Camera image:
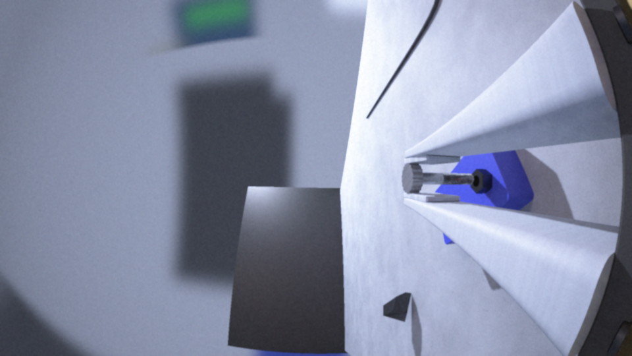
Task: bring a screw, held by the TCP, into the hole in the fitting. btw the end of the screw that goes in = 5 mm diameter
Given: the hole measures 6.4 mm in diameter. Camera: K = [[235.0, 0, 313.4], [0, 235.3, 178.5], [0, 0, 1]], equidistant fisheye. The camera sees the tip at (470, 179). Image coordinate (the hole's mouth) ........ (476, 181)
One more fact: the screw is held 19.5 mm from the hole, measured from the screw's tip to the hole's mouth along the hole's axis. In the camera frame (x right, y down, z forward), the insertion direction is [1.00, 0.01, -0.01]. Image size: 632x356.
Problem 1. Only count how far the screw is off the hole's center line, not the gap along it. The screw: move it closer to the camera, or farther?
Farther
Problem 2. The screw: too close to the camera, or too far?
Too close
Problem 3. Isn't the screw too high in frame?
Yes
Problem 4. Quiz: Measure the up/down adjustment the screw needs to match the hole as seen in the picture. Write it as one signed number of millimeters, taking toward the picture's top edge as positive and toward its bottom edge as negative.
-1 mm
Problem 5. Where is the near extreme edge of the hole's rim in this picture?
(479, 181)
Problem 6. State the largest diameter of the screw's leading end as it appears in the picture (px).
11 px
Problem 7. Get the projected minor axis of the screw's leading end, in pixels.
6 px
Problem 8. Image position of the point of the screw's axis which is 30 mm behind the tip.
(410, 178)
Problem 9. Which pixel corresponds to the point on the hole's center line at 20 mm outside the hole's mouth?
(446, 180)
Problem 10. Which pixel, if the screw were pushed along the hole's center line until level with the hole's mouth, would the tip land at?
(500, 179)
